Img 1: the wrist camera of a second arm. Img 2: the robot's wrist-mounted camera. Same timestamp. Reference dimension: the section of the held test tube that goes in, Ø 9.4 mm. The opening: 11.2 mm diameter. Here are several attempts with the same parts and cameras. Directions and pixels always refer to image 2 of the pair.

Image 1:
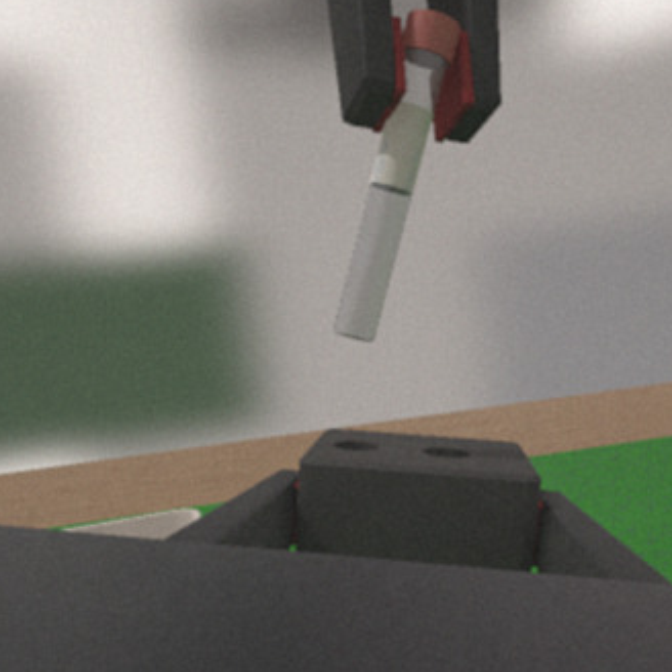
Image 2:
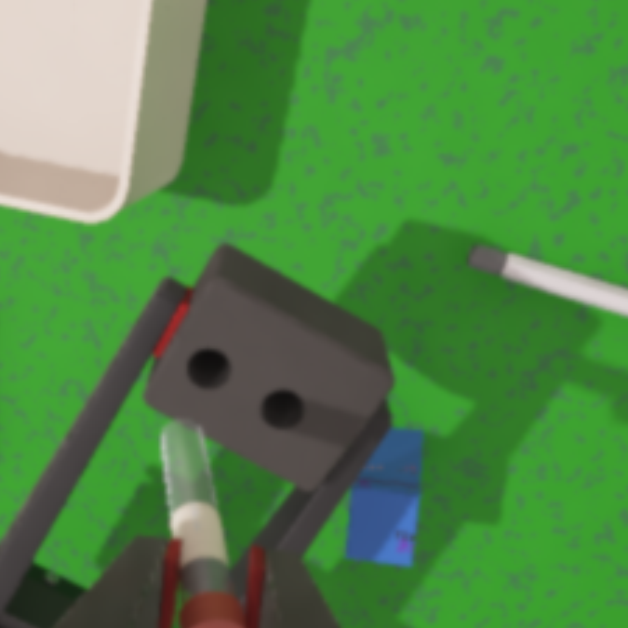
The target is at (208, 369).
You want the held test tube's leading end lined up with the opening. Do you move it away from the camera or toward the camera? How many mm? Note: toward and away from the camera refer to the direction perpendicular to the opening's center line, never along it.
toward, 5.7 mm

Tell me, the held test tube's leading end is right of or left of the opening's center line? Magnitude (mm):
left, 3.6 mm

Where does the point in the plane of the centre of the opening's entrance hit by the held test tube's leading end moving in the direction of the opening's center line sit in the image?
(190, 387)

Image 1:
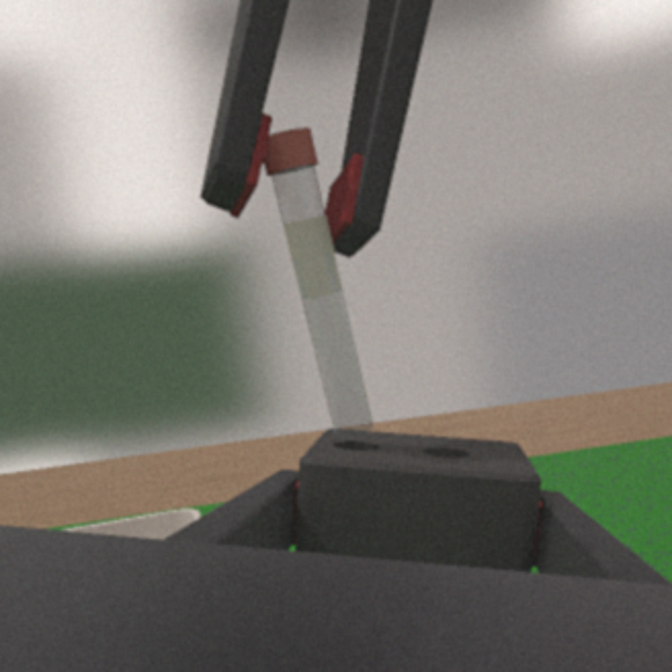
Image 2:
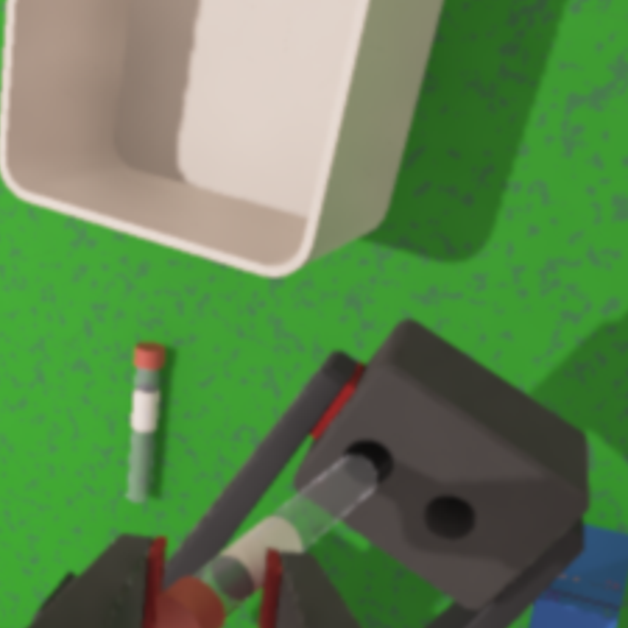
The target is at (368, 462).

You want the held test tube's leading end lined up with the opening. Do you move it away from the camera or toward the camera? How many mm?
toward, 1.5 mm

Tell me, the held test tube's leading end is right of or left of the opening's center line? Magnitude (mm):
left, 0.9 mm

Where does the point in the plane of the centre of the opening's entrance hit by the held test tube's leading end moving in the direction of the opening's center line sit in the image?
(362, 466)

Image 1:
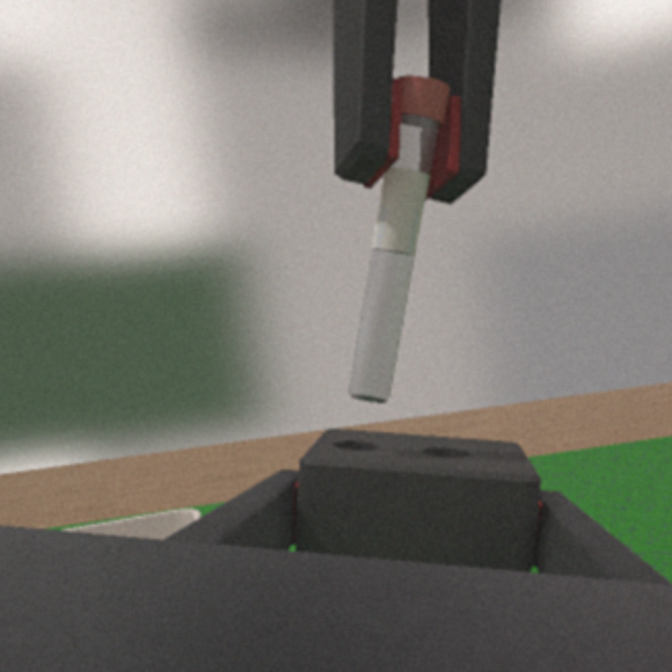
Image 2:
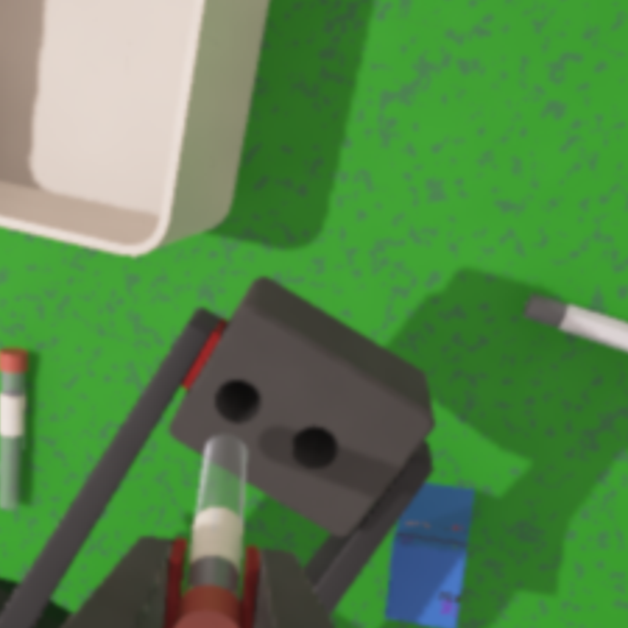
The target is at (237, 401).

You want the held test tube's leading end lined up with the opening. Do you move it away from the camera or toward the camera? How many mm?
toward, 7.3 mm

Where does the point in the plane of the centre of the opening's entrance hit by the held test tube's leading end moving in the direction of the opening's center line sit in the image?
(233, 429)

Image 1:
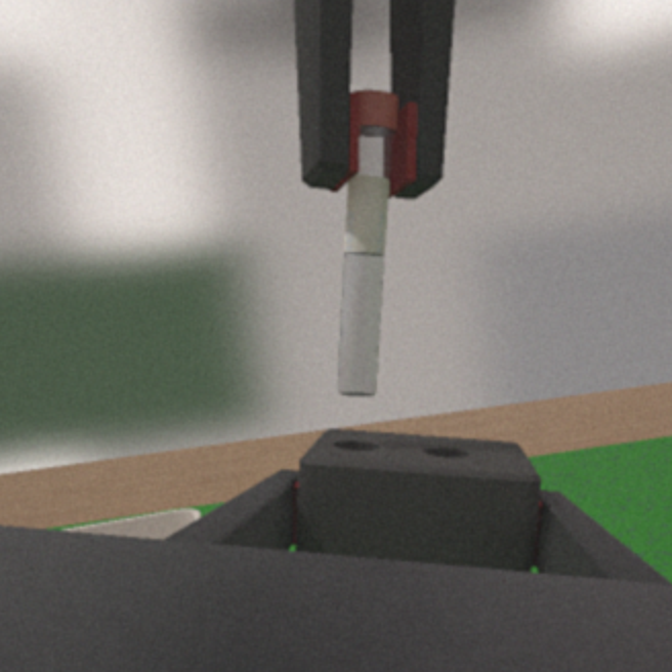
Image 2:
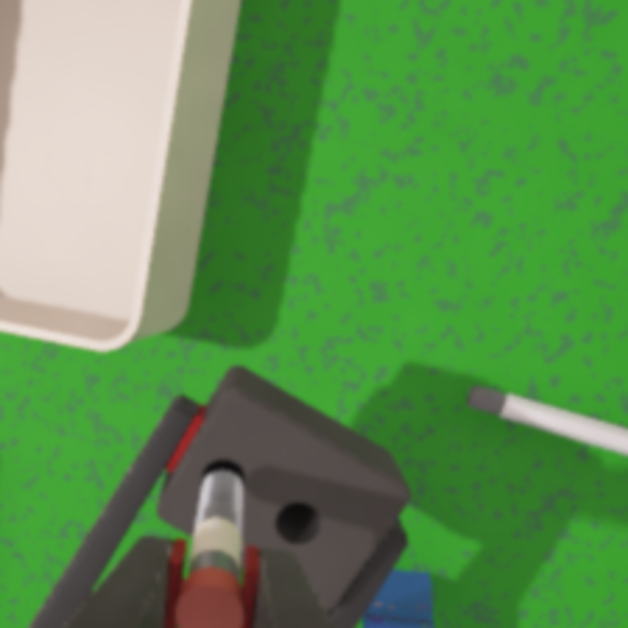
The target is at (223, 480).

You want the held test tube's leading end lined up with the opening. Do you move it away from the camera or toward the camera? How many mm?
away, 2.0 mm

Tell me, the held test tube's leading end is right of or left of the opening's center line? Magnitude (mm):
0.0 mm

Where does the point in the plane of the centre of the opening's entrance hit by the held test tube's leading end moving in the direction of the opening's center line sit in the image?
(224, 473)

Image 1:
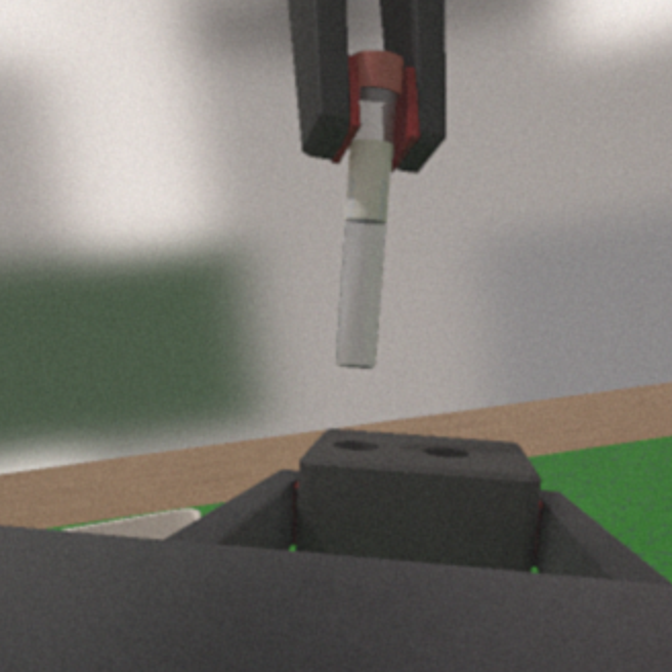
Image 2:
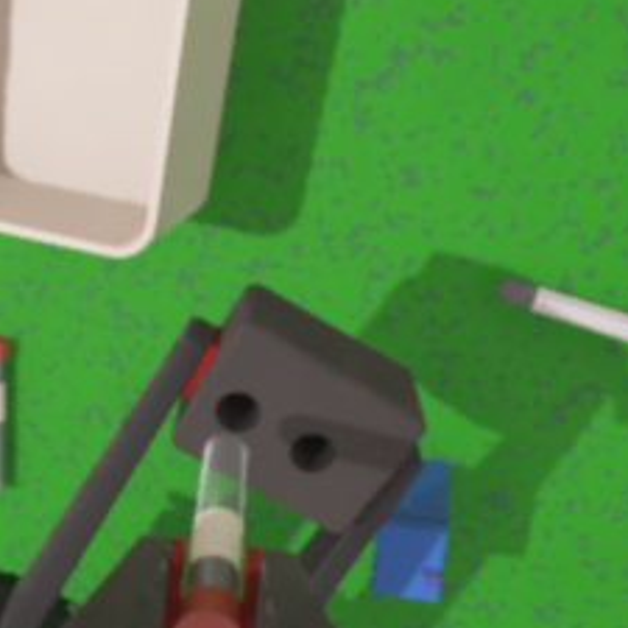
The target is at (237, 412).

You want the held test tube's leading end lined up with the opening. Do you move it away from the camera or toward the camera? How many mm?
toward, 0.7 mm

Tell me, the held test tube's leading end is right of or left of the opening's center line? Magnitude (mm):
left, 1.5 mm

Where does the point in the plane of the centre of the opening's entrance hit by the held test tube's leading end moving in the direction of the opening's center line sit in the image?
(231, 414)

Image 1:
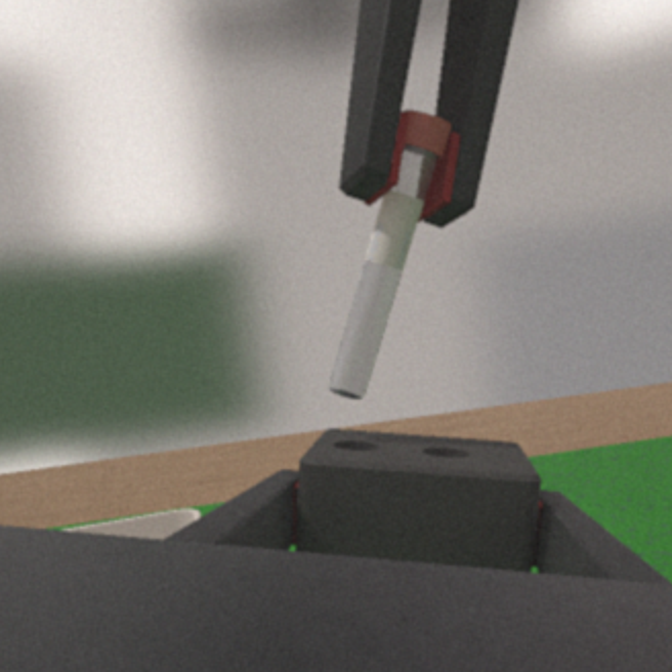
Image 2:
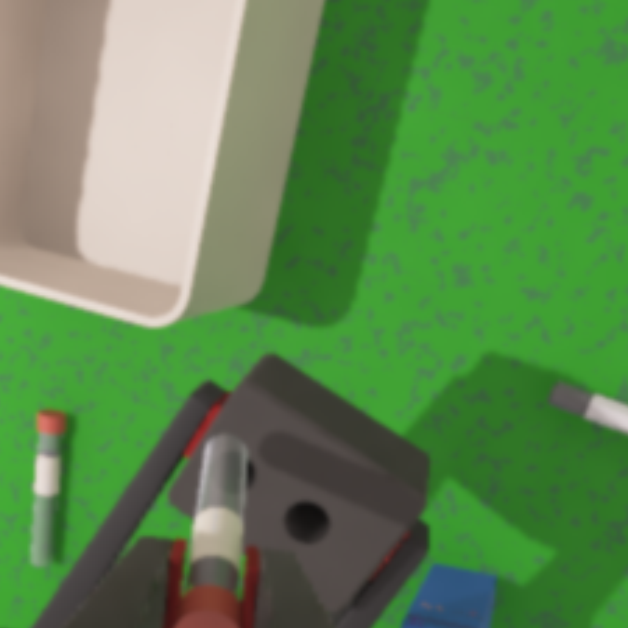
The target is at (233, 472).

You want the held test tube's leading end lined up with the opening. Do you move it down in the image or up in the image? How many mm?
down, 9.6 mm

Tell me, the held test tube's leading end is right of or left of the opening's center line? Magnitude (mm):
right, 0.7 mm

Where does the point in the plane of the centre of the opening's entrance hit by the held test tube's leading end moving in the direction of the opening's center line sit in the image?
(237, 435)
